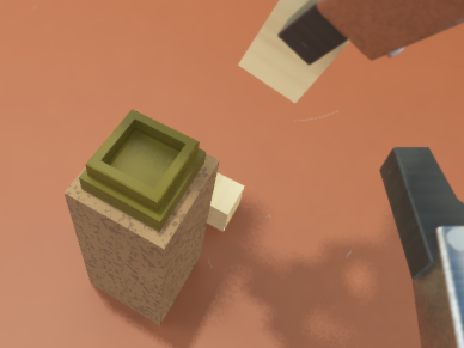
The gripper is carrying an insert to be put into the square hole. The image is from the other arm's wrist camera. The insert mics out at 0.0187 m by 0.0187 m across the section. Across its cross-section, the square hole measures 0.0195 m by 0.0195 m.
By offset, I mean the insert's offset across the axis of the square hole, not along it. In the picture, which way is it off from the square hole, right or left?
right

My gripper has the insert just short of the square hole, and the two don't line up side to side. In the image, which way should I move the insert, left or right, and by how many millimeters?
Left, 36.0 mm

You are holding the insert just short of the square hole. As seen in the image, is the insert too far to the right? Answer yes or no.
Yes

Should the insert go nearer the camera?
Yes

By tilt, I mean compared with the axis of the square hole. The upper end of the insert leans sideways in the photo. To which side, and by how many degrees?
Right, 15°

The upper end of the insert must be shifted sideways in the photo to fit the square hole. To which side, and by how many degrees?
Left, 15°
